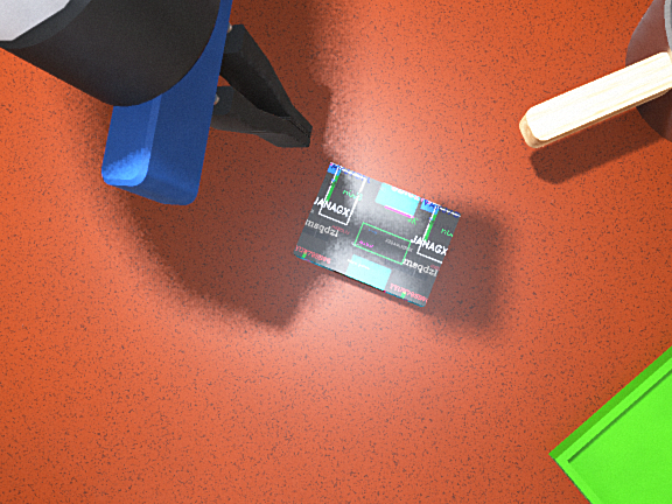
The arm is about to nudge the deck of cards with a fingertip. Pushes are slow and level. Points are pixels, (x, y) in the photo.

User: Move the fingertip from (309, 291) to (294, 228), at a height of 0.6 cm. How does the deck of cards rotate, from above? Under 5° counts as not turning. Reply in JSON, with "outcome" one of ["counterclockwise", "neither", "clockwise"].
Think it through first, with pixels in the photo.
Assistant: In the photo, it goes mostly up.
The center of mass is at (377, 235).
The push's line passes left of the center of mass.
Pushing up, left of the center of mass, turns it clockwise.
Answer: {"outcome": "clockwise"}
